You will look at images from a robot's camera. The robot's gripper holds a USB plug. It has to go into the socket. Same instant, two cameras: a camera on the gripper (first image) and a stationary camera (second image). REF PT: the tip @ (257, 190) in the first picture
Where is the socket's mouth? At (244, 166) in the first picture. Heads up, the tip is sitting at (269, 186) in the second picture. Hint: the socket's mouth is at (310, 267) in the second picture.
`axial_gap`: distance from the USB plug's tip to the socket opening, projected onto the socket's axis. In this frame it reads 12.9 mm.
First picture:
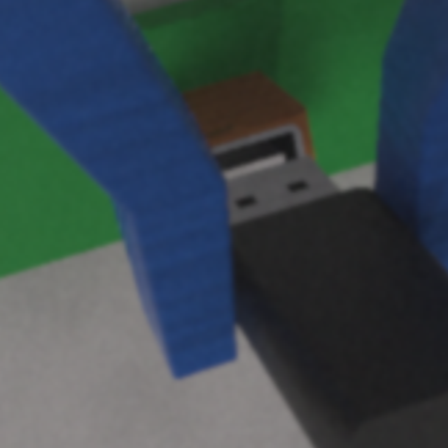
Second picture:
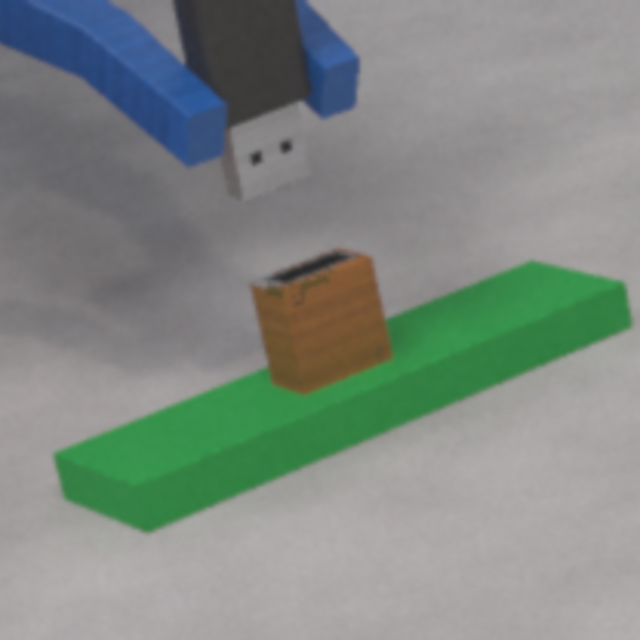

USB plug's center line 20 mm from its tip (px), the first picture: (327, 282)
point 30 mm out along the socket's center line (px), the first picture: (346, 267)
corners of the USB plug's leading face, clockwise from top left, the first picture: (195, 187), (310, 153), (316, 192), (204, 226)
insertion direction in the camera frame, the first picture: [-0.33, -0.38, 0.86]
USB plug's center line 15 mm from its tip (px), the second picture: (250, 87)
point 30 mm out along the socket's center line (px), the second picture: (267, 67)
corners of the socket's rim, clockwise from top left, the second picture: (267, 278), (335, 252), (353, 257), (285, 283)
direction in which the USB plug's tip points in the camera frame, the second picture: [0.12, 0.83, 0.55]
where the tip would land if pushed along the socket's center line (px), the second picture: (288, 270)
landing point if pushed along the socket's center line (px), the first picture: (219, 151)
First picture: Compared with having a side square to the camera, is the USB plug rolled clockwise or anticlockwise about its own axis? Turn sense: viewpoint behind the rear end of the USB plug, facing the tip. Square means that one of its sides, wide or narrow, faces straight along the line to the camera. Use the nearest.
clockwise
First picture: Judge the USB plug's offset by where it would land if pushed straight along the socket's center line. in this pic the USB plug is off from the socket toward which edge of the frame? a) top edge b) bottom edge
a
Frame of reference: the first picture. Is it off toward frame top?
Yes
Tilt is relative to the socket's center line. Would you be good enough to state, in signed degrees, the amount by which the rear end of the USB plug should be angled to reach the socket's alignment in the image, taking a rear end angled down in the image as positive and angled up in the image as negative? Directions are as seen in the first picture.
-6°
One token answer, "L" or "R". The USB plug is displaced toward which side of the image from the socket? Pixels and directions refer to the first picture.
L
